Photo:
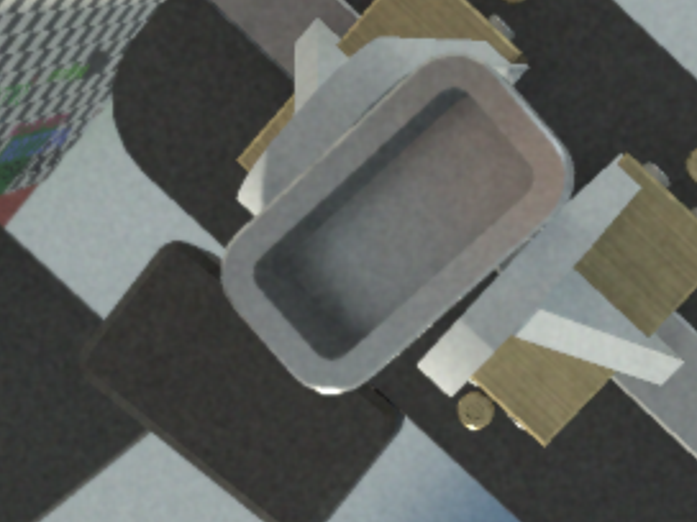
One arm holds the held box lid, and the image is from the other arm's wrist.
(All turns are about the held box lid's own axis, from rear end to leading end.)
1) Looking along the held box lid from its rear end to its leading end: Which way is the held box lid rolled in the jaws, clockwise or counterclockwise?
counterclockwise
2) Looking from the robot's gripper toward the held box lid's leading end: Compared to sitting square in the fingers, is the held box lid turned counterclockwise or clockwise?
counterclockwise
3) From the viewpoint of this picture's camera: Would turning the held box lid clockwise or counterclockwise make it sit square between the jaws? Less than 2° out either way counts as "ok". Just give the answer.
counterclockwise
